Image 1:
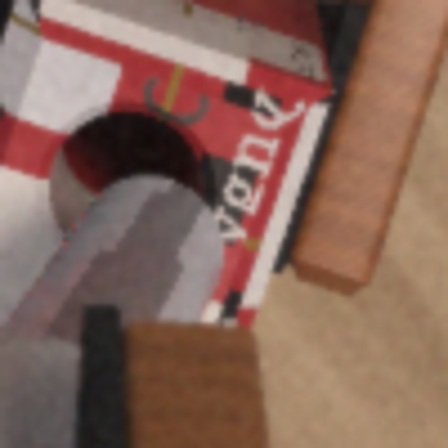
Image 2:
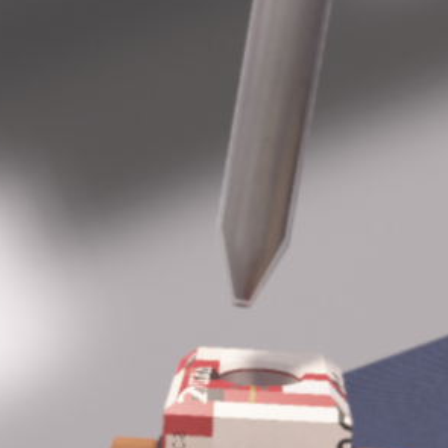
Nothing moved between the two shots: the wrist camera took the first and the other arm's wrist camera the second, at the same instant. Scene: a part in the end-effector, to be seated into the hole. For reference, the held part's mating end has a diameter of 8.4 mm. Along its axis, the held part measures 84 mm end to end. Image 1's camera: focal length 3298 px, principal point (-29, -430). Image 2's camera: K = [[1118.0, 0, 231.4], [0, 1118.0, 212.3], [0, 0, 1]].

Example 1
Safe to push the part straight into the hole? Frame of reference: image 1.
Not yet. Swing the part's rear end 7° to the right, pivoting on its leading end. Shift the part 3 mm to the left. Then slide it straight in.
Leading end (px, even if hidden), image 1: (168, 219)
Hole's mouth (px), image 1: (126, 190)
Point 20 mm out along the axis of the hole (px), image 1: (117, 274)
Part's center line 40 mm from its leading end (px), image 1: (48, 420)
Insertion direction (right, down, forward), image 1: [0.07, -0.04, 1.00]
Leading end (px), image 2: (241, 305)
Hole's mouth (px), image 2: (259, 373)
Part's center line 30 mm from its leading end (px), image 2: (285, 39)
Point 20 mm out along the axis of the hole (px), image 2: (267, 199)
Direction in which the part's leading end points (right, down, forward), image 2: [-0.16, 0.98, 0.09]
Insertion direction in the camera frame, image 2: [-0.04, 0.99, 0.13]
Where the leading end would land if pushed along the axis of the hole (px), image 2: (238, 374)
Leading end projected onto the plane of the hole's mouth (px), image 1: (170, 188)
